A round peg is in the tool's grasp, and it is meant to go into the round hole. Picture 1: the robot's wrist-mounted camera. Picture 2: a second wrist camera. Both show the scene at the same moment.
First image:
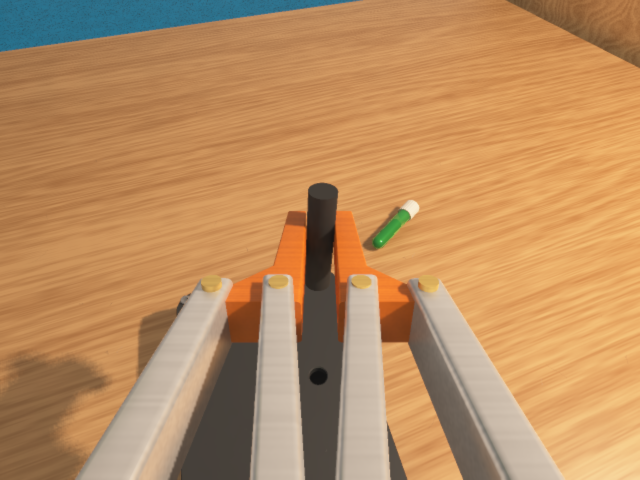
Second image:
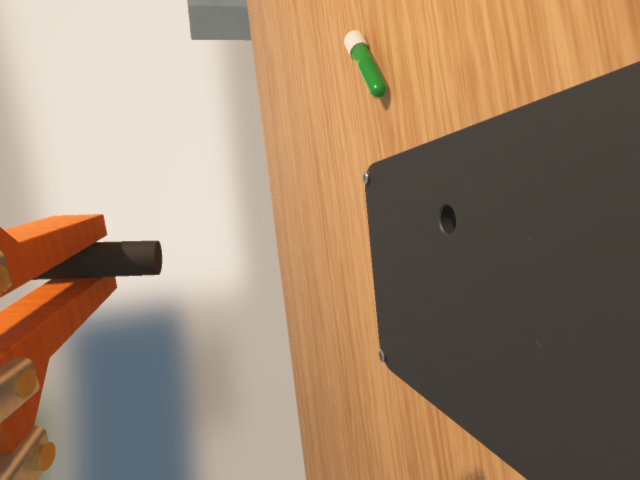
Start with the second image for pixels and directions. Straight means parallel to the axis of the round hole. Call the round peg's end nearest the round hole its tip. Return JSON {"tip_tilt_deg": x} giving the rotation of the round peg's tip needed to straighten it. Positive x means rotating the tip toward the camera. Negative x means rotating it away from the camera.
{"tip_tilt_deg": -6.1}
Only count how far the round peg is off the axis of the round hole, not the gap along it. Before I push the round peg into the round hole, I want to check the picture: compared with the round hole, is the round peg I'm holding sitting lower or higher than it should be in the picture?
lower
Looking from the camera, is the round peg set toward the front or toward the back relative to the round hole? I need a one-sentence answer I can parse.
It is set toward the front.
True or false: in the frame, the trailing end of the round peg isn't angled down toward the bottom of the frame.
True
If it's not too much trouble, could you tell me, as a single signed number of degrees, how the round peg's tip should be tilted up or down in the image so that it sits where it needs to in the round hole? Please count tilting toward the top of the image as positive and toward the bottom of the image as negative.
+4.8°
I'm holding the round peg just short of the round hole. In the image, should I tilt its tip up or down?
Up
